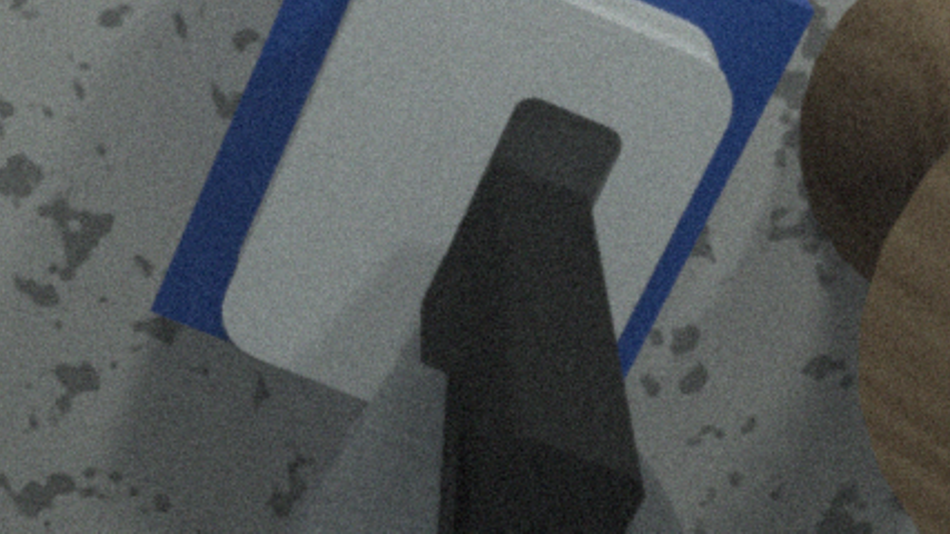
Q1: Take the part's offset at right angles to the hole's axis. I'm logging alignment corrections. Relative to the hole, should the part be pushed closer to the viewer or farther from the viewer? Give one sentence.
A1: It should be pushed closer to the viewer.
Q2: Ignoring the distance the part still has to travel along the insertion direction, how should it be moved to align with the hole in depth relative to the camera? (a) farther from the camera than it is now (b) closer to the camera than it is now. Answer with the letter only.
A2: b
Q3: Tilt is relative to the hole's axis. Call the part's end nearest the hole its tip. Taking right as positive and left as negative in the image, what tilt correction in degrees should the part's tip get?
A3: 2°
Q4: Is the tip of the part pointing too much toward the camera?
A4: Yes
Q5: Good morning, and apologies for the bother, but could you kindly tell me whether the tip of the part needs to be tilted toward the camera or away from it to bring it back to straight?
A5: Away
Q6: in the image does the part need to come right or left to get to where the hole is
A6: right
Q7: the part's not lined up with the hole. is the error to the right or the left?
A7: to the left
